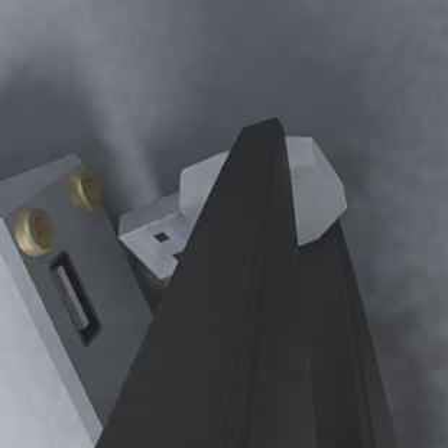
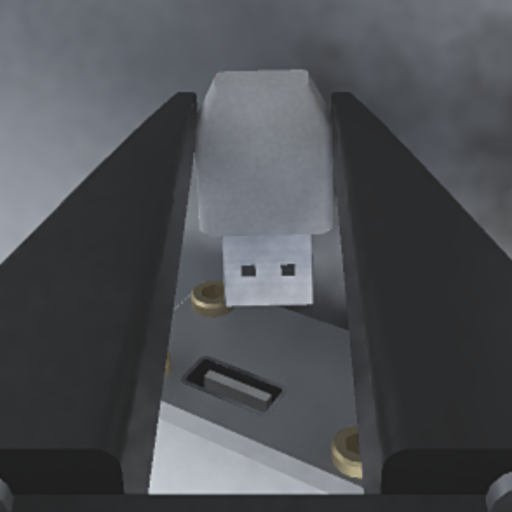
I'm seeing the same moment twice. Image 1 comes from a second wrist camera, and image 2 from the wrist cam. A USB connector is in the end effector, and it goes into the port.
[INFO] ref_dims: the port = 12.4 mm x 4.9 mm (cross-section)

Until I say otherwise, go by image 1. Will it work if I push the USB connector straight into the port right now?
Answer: Not yet. Tilt the USB connector's back end 3 degrees toward the bottom of the picture, pivoting on its leading end. Roll it 30 degrees clockwise, as seen from its back end. Shift the USB connector 0.0040 m toward the bottom of the picture and 0.0103 m to the near side. Then guide it straight in.
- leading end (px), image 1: [139, 247]
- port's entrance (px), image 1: [75, 298]
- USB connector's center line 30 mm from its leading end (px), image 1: [314, 179]
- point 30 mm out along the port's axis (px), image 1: [262, 237]
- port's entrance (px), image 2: [233, 384]
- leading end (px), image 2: [269, 297]
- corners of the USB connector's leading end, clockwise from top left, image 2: [226, 288], [312, 286], [313, 305], [225, 307]
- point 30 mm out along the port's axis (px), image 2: [226, 186]
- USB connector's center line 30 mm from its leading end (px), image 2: [262, 95]
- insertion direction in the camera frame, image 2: [0.01, 0.91, 0.41]
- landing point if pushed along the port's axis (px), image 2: [270, 335]
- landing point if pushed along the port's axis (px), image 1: [104, 259]
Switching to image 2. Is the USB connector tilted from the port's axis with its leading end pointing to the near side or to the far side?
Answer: near side
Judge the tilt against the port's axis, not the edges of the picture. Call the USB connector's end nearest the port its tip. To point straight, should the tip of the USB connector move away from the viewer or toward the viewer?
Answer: away
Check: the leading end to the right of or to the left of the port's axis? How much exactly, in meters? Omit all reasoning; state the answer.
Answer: right, 0.0051 m
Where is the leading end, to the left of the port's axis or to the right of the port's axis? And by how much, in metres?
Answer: right, 0.0051 m
